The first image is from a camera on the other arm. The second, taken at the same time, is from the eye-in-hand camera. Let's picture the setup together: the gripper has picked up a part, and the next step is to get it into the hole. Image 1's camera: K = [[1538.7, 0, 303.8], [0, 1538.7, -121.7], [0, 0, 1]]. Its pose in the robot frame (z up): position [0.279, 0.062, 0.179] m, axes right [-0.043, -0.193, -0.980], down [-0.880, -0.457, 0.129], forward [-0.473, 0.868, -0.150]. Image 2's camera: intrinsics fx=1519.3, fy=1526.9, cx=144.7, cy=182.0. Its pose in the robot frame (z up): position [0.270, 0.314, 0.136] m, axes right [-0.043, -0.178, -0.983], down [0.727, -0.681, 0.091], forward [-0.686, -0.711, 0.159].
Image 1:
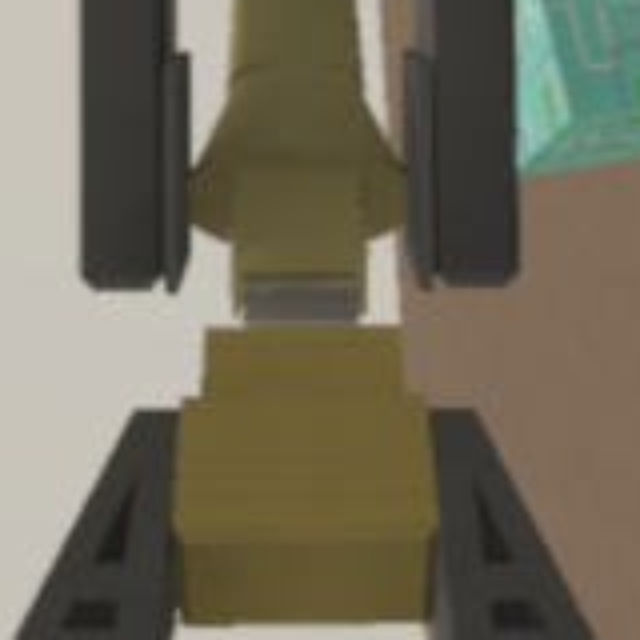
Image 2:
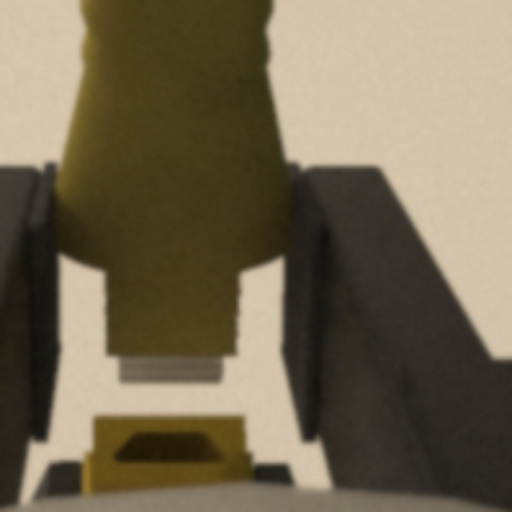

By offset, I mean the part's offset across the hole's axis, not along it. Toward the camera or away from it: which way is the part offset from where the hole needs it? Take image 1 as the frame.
Away
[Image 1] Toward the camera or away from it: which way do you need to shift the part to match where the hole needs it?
Toward
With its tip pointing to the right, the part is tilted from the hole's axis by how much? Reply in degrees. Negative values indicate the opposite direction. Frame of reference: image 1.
0.0
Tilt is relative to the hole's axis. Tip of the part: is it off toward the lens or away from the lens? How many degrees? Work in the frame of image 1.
Toward the lens, 5.1°
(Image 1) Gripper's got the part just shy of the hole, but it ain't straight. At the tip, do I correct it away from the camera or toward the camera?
Away
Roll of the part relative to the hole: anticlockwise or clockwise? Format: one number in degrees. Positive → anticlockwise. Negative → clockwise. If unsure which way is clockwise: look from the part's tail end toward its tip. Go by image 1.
0.0
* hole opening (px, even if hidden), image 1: (301, 360)
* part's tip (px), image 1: (300, 333)
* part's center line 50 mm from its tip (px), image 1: (295, 77)
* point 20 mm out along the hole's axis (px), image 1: (298, 217)
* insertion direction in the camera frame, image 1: [0.02, 0.47, -0.88]
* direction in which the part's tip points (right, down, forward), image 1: [0.02, 0.39, -0.92]
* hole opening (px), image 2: (169, 447)
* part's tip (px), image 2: (170, 374)
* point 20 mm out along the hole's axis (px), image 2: (172, 341)
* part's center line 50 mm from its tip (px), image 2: (176, 14)
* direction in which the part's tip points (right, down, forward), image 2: [0.00, 0.75, 0.66]
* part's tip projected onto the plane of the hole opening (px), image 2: (169, 414)
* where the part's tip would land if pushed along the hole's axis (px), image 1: (301, 395)
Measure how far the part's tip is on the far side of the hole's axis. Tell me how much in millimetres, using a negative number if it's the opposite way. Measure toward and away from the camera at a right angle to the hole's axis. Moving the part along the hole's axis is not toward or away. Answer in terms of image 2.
5
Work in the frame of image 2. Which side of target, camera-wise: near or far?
Far.
